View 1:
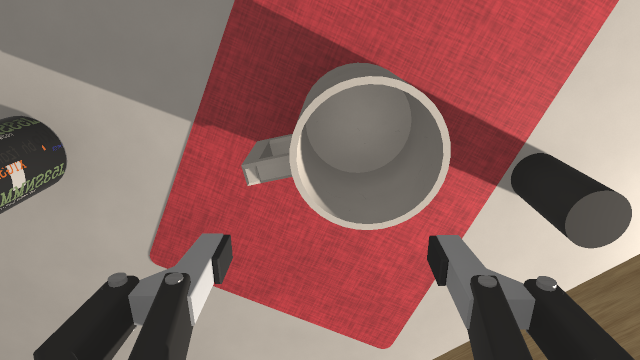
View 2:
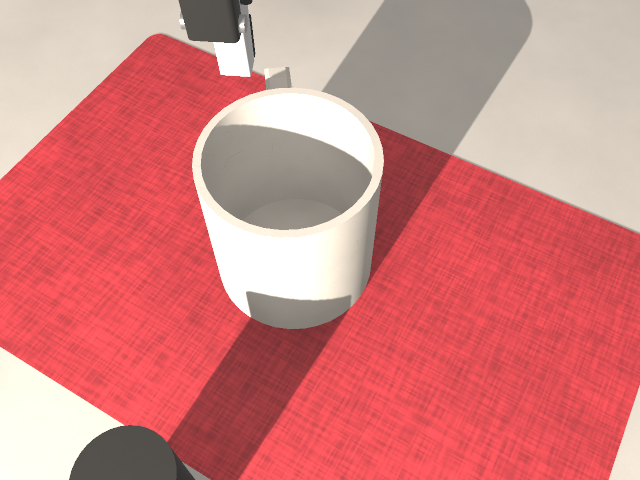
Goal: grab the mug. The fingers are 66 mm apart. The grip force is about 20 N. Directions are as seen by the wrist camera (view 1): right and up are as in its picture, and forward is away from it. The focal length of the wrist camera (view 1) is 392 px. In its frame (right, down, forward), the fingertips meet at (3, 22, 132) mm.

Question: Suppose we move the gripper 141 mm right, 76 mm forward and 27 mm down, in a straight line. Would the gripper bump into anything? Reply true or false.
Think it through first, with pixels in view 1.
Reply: Path of the gripper's tip: (329, 246) to (590, 272)
Height above the table: 149 mm to 84 mm
Nothing is in the way.
Answer: false

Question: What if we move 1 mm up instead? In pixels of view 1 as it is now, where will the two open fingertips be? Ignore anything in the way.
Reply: (232, 242) and (427, 243)

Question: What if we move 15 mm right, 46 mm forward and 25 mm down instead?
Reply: (288, 283) and (433, 284)
